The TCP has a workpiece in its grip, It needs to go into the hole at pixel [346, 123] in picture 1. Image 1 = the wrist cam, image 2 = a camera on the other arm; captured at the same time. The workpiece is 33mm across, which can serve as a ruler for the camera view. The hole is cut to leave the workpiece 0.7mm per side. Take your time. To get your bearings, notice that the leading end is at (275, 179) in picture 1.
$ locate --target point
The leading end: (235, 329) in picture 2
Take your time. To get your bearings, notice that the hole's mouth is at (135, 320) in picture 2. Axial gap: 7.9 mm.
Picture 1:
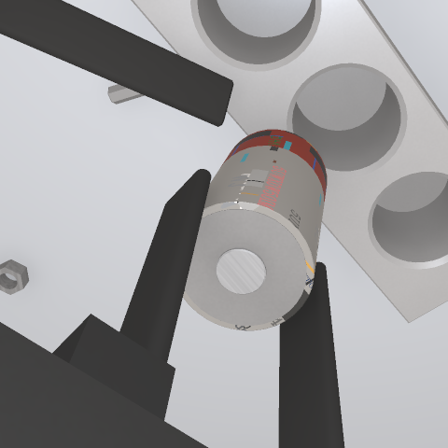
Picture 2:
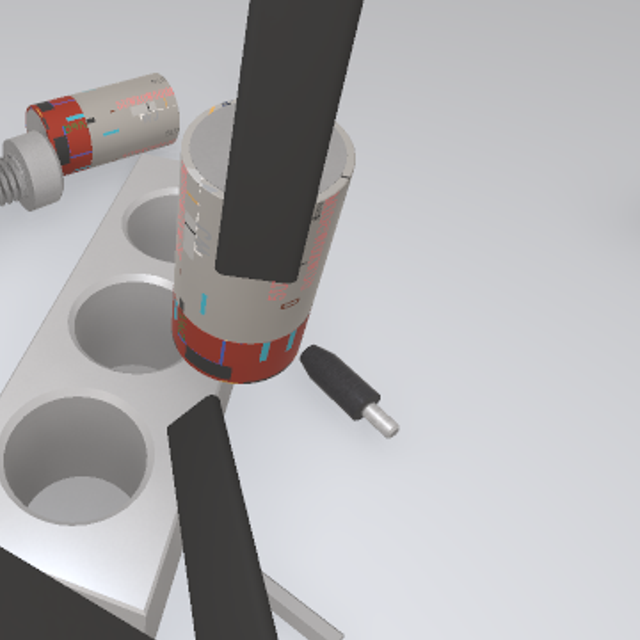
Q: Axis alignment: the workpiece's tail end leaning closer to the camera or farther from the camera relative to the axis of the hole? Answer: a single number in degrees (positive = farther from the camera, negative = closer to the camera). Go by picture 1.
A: -5

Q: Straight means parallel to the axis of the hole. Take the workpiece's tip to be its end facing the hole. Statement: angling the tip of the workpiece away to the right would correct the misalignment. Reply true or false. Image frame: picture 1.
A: false

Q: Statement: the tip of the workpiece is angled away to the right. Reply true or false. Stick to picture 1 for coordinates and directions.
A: true

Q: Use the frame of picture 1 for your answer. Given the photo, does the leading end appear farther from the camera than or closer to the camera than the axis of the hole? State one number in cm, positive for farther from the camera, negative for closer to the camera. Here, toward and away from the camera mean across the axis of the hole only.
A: 1.49

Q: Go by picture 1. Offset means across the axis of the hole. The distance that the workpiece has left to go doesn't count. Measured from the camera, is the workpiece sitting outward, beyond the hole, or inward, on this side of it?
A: Outward

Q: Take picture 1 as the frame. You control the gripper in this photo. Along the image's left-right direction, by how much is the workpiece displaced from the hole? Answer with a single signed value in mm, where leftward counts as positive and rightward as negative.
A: +23.1 mm
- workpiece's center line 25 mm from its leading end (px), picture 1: (263, 209)
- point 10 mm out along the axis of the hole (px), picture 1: (348, 134)
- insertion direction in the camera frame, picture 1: [0.03, -0.48, 0.88]
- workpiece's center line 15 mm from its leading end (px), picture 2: (241, 294)
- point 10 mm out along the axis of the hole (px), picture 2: (136, 295)
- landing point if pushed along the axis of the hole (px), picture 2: (231, 349)
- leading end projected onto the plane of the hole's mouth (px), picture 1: (276, 169)
